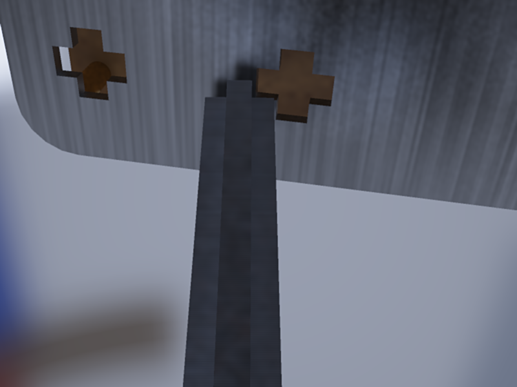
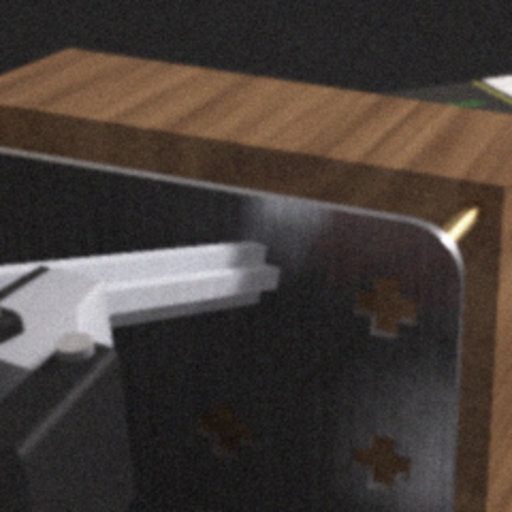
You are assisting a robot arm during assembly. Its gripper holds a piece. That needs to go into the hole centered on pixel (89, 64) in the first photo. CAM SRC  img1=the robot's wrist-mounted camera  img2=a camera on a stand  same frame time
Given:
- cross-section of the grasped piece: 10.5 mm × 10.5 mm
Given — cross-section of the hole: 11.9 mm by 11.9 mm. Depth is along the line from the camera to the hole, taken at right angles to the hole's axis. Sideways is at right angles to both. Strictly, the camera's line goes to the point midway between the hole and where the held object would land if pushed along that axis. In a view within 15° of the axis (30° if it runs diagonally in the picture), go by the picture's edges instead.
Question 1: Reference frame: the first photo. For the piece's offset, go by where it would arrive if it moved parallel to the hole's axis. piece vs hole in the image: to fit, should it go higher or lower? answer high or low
high
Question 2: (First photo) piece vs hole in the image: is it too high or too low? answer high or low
low
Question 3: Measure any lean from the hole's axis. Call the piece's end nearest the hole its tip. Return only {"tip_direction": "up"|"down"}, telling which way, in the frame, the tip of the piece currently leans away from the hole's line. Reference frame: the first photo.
{"tip_direction": "up"}
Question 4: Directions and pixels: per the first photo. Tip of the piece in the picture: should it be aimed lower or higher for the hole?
lower
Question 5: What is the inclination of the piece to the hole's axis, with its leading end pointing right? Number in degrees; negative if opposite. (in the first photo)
-9
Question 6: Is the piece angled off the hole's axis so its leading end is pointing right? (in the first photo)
No
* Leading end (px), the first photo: x=239, y=106
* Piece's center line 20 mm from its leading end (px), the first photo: x=237, y=208
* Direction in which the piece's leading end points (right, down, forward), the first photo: [0.00, -0.78, 0.62]
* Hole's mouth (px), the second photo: x=384, y=307
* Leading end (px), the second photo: x=254, y=272
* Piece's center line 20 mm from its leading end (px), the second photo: x=183, y=281
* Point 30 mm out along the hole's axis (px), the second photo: x=314, y=384
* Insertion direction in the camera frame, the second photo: [0.26, -0.33, 0.90]
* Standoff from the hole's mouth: 2 mm
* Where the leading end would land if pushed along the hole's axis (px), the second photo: x=259, y=267
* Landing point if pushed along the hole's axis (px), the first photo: x=241, y=100
